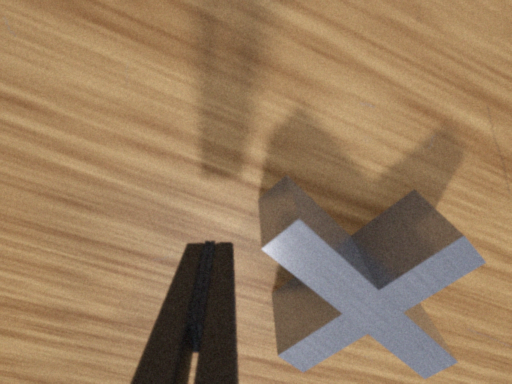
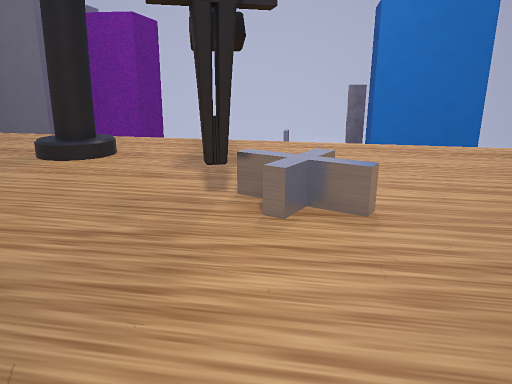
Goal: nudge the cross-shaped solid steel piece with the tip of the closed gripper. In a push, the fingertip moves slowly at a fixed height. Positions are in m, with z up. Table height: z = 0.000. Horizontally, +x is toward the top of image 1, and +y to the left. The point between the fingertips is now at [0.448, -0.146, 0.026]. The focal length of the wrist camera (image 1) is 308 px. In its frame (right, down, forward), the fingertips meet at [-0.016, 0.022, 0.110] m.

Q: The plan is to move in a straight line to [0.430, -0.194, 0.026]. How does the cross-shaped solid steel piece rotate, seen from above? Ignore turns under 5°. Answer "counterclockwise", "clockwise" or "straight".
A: clockwise
